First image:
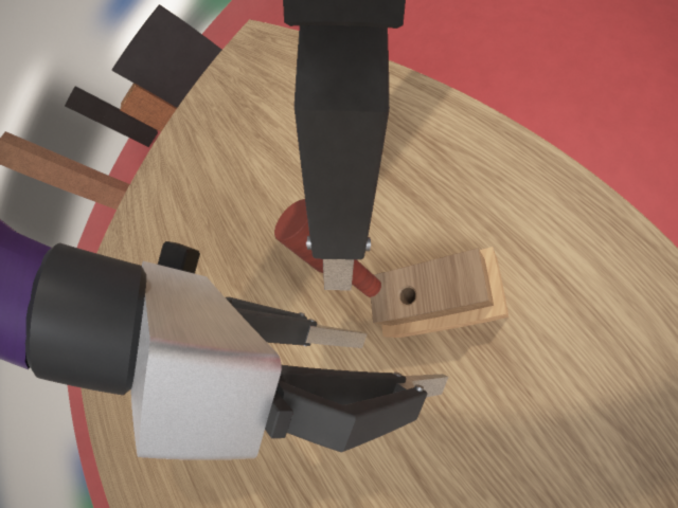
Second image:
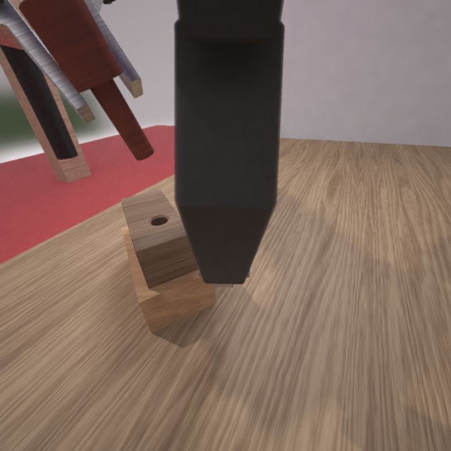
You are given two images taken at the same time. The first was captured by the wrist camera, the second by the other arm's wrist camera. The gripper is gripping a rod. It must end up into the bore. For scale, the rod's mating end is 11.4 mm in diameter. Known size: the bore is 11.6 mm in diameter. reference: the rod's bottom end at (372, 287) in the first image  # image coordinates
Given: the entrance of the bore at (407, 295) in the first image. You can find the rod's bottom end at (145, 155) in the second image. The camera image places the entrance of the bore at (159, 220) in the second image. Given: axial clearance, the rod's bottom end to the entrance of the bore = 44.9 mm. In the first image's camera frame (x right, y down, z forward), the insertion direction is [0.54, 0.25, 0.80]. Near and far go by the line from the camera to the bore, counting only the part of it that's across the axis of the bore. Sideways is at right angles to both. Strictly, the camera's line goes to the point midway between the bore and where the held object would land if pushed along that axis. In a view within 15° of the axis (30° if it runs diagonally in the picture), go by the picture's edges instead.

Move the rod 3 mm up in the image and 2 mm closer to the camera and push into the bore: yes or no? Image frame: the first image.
No. Tilt the rod's back end 13.9 degrees down in the image and 12.4 degrees closer to the camera, pivoting on its tip. Then make that move, and guide it straight in.
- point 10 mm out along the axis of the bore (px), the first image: (401, 293)
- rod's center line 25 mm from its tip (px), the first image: (346, 265)
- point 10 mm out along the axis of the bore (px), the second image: (155, 207)
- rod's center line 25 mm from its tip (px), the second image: (117, 109)
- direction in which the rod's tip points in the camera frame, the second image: [0.30, 0.67, 0.68]
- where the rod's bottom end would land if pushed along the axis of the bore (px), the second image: (162, 221)
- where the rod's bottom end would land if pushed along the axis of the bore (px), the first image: (402, 298)
